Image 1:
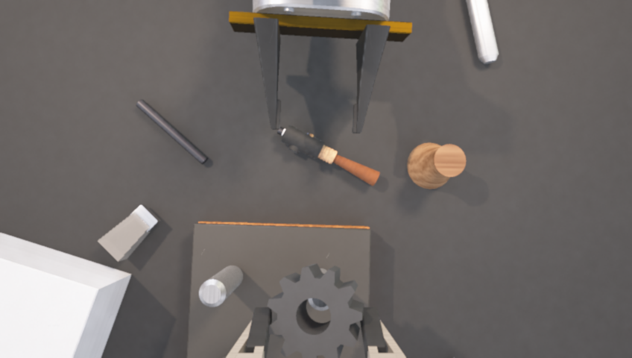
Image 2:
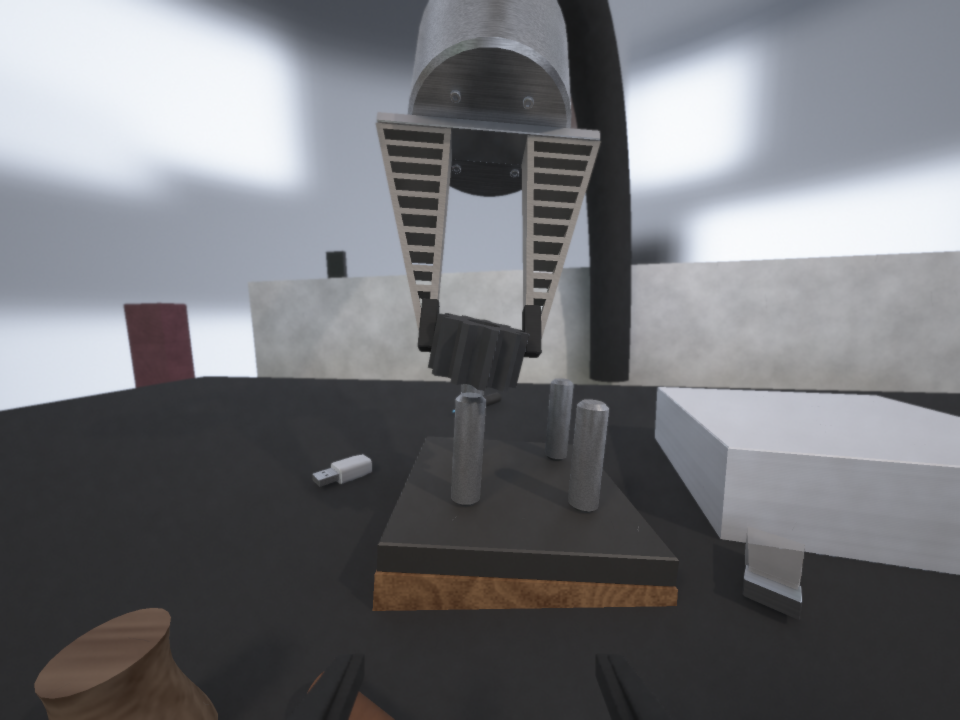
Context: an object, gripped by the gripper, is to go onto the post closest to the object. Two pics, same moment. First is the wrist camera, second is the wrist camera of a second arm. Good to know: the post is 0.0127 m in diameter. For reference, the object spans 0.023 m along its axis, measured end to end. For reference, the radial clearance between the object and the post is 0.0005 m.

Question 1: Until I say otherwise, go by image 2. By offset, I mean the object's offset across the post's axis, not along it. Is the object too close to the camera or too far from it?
Too far
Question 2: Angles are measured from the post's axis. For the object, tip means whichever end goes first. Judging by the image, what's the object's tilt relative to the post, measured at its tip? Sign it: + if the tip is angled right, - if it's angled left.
-9°
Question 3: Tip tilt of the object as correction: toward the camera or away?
As correction, the tip should be tilted 5° toward the camera.
